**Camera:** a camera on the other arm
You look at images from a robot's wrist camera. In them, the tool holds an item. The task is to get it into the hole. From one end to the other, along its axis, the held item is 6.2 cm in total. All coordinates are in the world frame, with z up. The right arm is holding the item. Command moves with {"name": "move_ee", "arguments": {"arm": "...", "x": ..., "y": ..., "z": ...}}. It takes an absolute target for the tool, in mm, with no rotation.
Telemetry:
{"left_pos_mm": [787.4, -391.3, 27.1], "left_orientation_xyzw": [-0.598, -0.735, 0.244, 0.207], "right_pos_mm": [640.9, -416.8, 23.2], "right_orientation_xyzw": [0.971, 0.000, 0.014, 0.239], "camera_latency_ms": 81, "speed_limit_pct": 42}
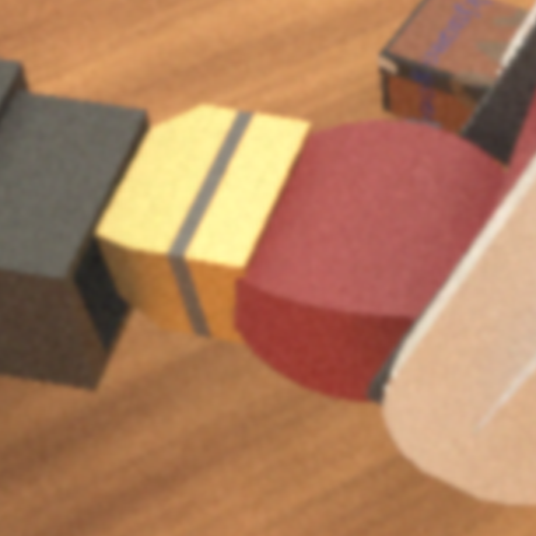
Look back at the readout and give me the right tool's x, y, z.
[640.9, -416.8, 23.2]
